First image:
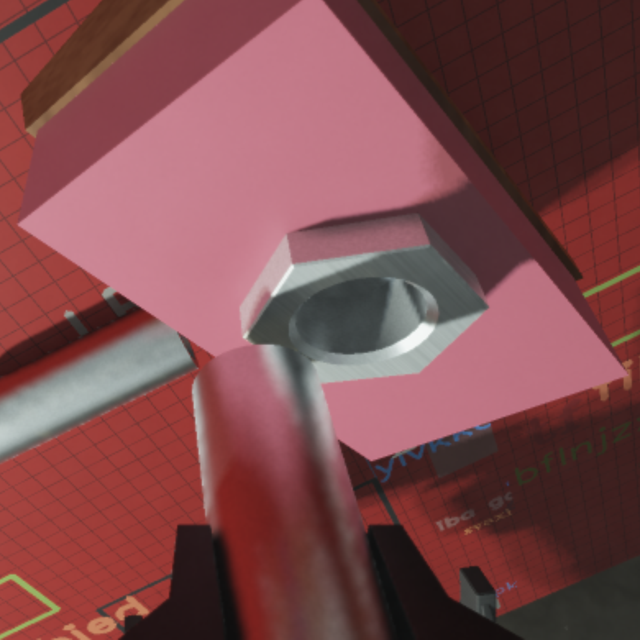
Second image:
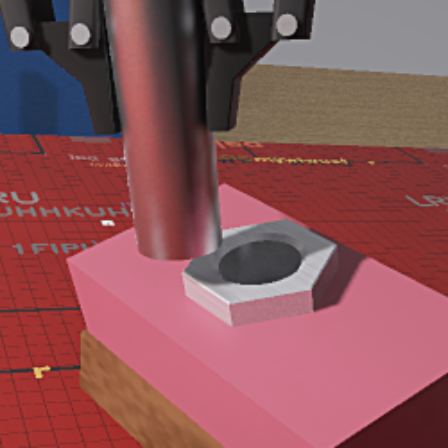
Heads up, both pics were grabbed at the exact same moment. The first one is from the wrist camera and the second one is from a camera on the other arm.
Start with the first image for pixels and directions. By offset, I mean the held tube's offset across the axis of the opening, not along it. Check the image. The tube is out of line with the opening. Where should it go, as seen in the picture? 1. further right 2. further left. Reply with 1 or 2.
1
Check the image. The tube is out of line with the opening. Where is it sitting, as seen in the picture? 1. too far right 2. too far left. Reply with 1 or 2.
2
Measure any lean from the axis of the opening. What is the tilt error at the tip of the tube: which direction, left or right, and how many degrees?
Left, 5°
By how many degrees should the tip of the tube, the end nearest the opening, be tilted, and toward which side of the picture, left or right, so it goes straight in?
5° to the right
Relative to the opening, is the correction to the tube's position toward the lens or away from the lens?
Toward the lens
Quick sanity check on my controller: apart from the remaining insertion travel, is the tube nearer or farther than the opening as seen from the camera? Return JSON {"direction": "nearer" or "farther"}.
{"direction": "farther"}
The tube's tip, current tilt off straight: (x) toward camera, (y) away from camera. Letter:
y
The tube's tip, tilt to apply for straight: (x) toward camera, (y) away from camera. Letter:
x
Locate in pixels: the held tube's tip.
[255, 388]
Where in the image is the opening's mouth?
[361, 324]
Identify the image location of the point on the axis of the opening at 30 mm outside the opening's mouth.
[401, 475]
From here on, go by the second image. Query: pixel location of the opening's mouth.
[259, 258]
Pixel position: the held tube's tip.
[180, 243]
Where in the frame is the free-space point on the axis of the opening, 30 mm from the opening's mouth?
[247, 158]
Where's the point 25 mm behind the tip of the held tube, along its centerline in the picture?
[170, 151]
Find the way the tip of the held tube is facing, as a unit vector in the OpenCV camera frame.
[0.07, 0.81, 0.58]
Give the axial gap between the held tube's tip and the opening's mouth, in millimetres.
10.2 mm
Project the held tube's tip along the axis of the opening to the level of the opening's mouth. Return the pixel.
[186, 274]
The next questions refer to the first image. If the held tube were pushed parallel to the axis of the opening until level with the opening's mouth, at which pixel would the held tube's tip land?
[250, 343]
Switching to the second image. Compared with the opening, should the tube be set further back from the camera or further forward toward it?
Further back
